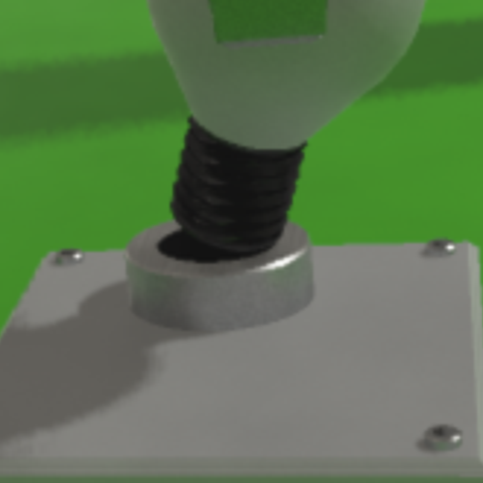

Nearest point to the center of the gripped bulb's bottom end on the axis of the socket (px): [214, 213]
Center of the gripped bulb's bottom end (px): [226, 219]
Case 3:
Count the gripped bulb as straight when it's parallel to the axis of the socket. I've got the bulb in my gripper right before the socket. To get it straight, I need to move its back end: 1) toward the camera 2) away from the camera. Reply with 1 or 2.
2
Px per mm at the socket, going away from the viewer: 2.3
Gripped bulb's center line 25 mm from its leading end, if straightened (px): [212, 48]
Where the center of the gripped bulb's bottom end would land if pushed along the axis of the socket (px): [229, 248]
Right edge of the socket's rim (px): [277, 237]
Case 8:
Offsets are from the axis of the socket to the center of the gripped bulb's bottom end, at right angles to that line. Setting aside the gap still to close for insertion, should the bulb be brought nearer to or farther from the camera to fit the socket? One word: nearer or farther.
farther
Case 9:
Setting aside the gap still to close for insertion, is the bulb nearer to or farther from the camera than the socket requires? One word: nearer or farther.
nearer
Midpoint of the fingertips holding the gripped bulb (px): [264, 6]
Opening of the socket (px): [217, 242]
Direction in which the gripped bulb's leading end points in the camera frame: [-0.16, 0.89, 0.43]
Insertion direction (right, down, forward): [0.10, 0.98, 0.18]
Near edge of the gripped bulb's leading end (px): [225, 249]
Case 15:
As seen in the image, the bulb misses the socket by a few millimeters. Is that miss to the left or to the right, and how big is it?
To the right, 2 mm
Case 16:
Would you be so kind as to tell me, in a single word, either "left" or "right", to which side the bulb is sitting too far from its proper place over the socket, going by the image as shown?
right
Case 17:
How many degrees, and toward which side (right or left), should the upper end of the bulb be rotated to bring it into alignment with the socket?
15° to the left
